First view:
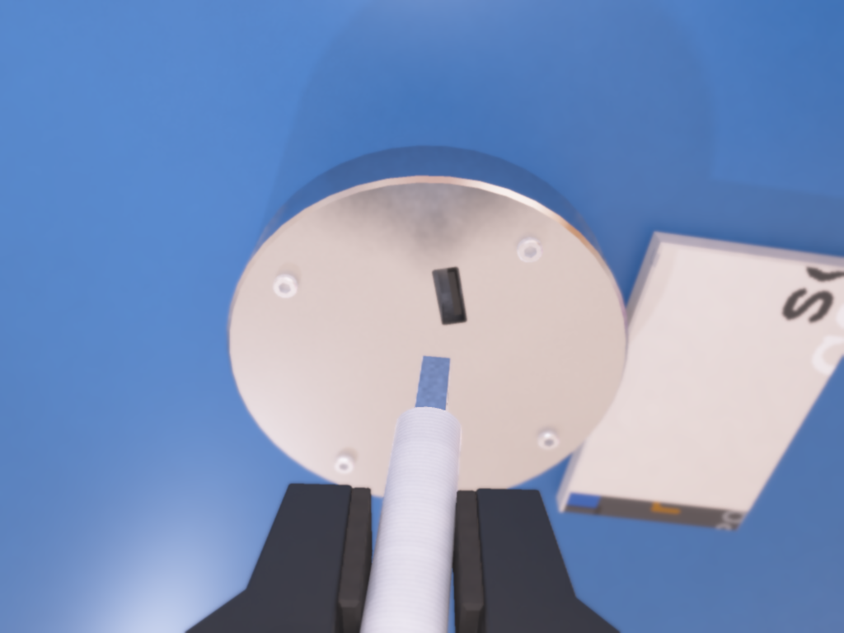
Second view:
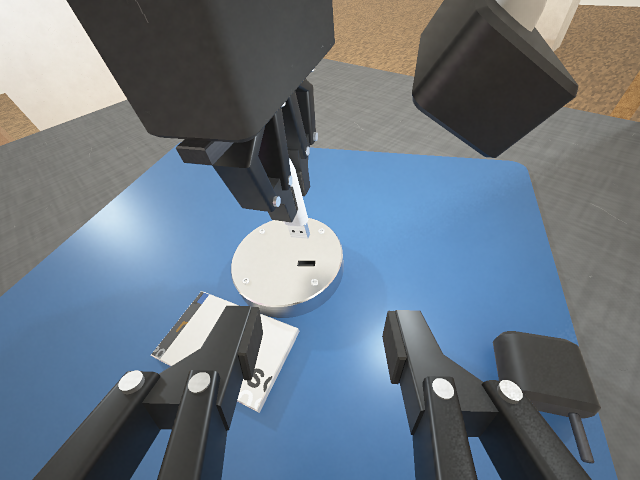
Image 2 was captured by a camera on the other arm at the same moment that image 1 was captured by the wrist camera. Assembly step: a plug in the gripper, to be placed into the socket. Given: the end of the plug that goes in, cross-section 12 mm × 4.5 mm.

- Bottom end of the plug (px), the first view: (435,383)
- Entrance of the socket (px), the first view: (450,296)
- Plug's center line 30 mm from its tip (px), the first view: (415,551)
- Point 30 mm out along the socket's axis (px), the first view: (454,399)
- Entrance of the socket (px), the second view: (306,263)
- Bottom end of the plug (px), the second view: (300,235)
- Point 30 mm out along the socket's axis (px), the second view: (298,234)
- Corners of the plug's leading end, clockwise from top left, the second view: (293,232), (310,234), (308,239), (290,237)
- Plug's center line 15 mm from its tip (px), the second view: (295,217)
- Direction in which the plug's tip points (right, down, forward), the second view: [0.16, 0.73, 0.67]
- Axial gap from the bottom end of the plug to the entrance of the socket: 25.4 mm
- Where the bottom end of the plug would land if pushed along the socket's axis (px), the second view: (306,259)
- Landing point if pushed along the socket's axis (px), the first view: (434,299)
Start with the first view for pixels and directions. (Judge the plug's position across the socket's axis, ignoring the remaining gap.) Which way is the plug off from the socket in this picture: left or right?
left
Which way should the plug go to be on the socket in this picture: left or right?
right
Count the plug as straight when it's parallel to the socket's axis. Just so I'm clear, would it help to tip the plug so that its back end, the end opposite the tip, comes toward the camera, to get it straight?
Yes
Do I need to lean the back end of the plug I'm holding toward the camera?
Yes.
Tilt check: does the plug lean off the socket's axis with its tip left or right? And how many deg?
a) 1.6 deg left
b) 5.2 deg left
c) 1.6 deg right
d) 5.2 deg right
d
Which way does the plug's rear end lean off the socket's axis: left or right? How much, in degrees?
Left, 5.2 deg
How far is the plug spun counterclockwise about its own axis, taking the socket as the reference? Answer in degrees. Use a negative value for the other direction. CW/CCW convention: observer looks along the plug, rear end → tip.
-11.4
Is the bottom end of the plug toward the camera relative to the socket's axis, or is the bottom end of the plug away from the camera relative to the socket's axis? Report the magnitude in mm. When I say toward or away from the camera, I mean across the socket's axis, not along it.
Away, 0.5 mm
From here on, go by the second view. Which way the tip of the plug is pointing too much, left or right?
It points too much to the right.
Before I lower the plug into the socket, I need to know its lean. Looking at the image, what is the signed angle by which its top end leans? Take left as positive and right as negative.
2.0°
